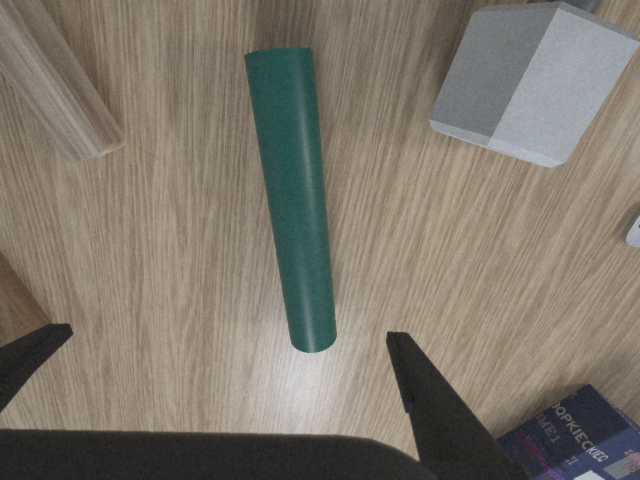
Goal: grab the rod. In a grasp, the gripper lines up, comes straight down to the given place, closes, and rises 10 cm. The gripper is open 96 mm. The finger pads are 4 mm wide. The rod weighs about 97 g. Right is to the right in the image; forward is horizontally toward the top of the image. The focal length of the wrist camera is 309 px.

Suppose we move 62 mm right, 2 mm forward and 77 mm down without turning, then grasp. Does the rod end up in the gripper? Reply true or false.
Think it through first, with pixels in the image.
Open fingertips: (294, 226) and (473, 231)
Their height above the table: 16 mm
Way in: a finger hits the rod at (291, 232).
Answer: false

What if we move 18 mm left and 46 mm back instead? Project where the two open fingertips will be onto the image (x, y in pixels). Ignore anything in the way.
(66, 428) and (328, 432)

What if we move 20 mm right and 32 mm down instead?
(181, 273) and (420, 280)

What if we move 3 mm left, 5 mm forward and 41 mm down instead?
(131, 253) and (360, 260)

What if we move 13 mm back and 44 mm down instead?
(153, 284) and (364, 290)
